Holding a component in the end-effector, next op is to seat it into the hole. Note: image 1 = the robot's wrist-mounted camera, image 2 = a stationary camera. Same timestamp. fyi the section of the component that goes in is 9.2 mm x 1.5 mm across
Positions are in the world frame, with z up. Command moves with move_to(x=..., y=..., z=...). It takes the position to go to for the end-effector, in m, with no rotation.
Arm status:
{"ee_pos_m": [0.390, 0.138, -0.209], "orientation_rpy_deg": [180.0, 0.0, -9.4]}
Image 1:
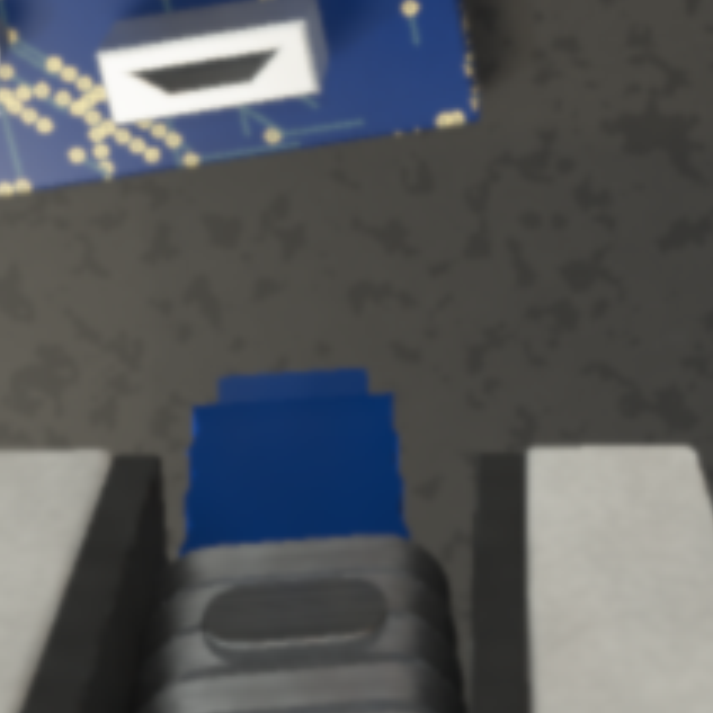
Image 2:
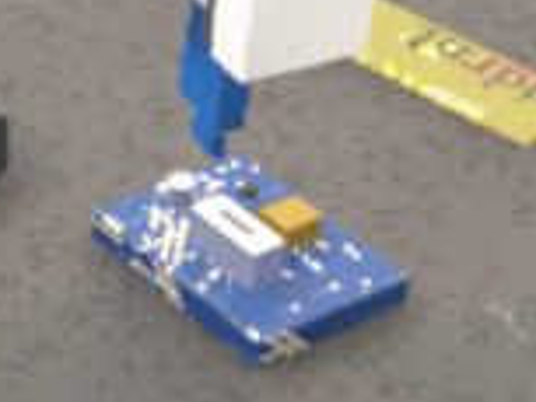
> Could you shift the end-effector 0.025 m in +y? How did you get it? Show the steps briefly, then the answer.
Now at [0.390, 0.138, -0.209]
Move by [0.000, 0.025, 0.000]
x: 0.390 + 0.000 = 0.390
y: 0.138 + 0.025 = 0.163
z: -0.209 + 0.000 = -0.209
Answer: move_to(x=0.390, y=0.163, z=-0.209)
